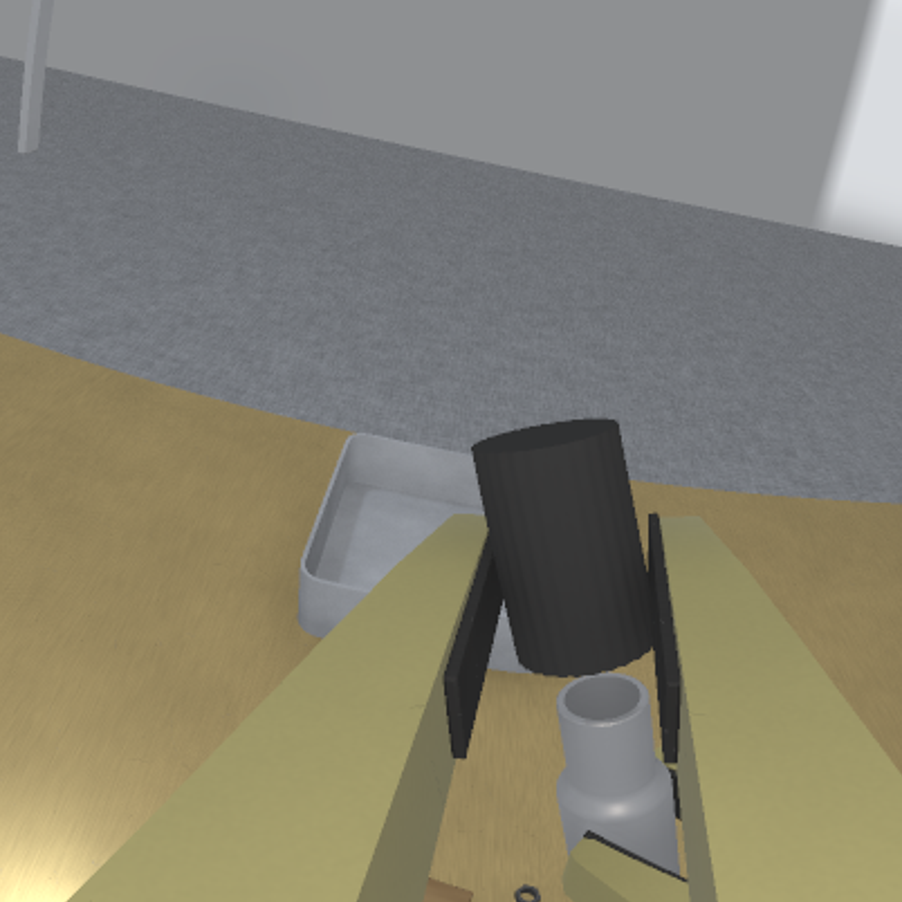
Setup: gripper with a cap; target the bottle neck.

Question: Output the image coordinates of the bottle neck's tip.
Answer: (602, 697)

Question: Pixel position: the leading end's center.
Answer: (588, 645)

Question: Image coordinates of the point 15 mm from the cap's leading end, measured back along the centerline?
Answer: (566, 543)

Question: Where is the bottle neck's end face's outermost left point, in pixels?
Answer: (555, 701)

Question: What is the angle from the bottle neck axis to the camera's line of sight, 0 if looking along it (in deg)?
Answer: 52

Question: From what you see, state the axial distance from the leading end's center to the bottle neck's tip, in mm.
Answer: 19

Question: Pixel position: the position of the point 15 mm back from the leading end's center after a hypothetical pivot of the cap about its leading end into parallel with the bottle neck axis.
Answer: (576, 549)

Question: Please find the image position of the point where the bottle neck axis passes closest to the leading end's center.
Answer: (590, 600)

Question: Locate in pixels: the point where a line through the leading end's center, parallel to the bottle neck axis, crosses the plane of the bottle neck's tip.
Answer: (601, 746)

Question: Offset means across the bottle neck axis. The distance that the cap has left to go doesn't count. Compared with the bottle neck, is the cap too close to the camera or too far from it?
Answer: Too close

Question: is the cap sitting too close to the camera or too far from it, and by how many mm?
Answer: too close to the camera, 12 mm

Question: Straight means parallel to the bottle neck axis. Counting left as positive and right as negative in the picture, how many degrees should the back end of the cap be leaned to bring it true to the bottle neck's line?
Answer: -5°

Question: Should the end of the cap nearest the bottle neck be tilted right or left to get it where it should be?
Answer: left

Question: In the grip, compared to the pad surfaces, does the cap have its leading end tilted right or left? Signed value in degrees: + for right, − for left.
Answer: 10

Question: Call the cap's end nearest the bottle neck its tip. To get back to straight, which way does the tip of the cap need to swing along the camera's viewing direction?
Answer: Away from the camera

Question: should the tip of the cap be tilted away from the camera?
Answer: yes

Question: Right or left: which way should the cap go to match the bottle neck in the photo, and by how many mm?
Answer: Right, 1 mm
